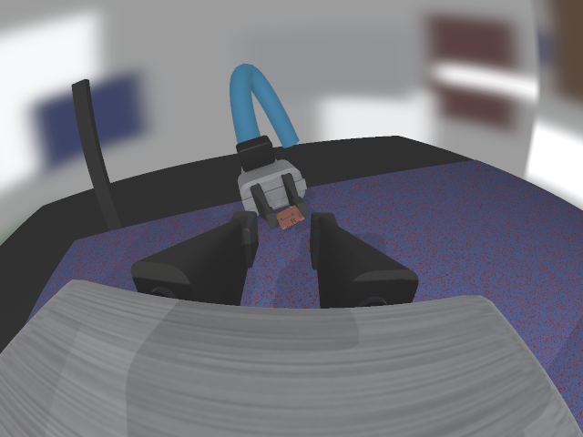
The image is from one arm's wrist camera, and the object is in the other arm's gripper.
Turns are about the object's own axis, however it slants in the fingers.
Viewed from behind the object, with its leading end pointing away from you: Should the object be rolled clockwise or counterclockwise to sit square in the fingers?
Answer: Counterclockwise

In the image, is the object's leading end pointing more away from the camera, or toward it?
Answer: Toward
